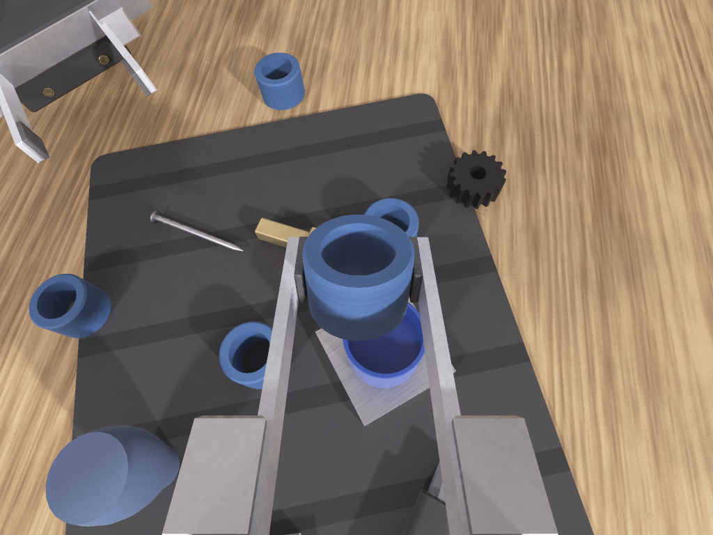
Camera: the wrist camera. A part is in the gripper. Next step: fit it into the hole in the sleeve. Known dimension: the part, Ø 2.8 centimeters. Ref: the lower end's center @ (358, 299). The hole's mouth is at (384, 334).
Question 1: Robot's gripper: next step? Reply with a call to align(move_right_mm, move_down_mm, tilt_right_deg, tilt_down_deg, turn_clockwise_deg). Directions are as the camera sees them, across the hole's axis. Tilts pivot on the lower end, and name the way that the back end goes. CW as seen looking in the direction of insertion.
align(8.2, -1.1, -3, 21, 0)
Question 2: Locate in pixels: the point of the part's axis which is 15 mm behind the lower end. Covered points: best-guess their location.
(358, 262)
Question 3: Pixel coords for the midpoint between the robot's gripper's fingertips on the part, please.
(358, 249)
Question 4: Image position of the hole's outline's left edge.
(346, 335)
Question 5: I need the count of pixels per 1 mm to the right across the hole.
2.6
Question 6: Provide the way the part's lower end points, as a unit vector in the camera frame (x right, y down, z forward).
[0.00, 0.69, 0.72]
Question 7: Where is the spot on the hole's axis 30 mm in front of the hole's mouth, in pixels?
(386, 313)
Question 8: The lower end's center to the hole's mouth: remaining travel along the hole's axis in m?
Hard to tell when looking along the axis: probably 0.035 to 0.052 m. A look from the side would help.
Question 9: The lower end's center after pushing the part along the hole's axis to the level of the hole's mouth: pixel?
(363, 337)
